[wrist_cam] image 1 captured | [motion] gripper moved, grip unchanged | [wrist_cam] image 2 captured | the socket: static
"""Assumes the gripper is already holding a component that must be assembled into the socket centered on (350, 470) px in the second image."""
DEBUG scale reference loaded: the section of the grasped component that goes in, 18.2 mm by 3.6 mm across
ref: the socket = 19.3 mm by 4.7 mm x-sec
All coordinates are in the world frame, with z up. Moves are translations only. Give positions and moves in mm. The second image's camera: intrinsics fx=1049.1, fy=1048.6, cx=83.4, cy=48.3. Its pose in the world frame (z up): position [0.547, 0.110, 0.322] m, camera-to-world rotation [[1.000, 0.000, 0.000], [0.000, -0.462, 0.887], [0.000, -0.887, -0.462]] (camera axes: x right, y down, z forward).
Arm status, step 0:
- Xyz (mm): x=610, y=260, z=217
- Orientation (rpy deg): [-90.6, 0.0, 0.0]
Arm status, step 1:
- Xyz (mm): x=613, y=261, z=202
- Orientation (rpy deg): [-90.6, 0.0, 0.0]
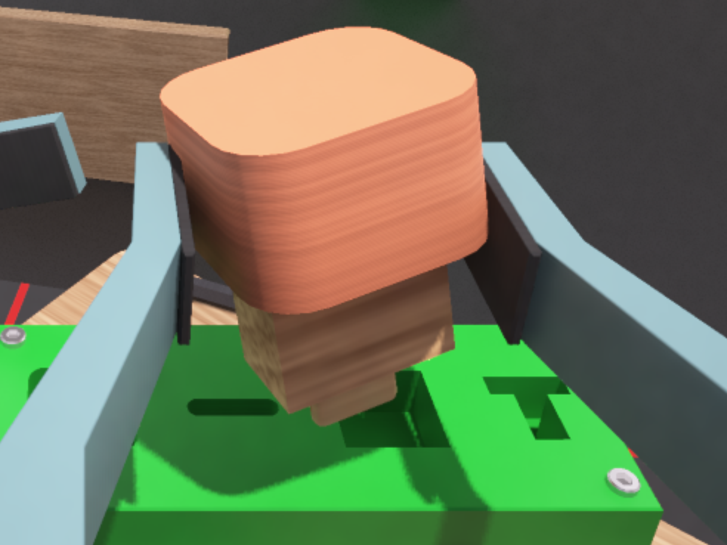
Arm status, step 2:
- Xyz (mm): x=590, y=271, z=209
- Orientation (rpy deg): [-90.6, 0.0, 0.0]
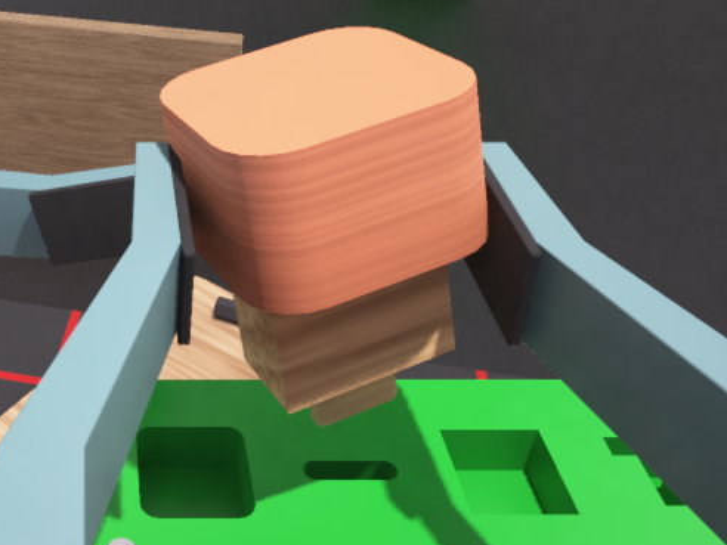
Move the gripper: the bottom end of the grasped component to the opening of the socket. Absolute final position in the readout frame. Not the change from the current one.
x=592, y=273, z=189
